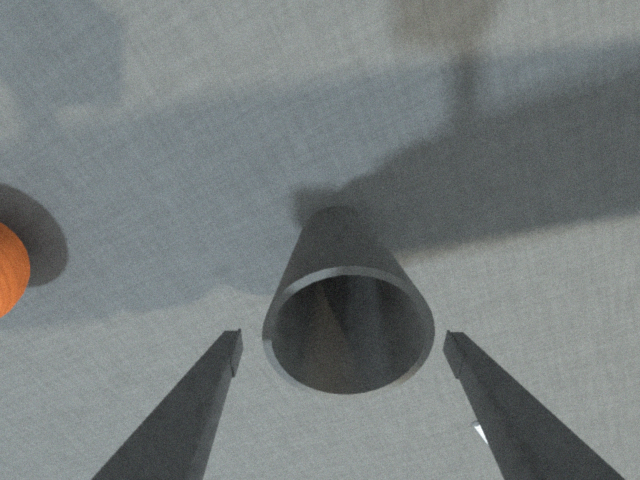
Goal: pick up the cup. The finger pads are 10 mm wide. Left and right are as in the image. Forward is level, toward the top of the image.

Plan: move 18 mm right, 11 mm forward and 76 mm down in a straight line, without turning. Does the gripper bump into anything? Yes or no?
Yes
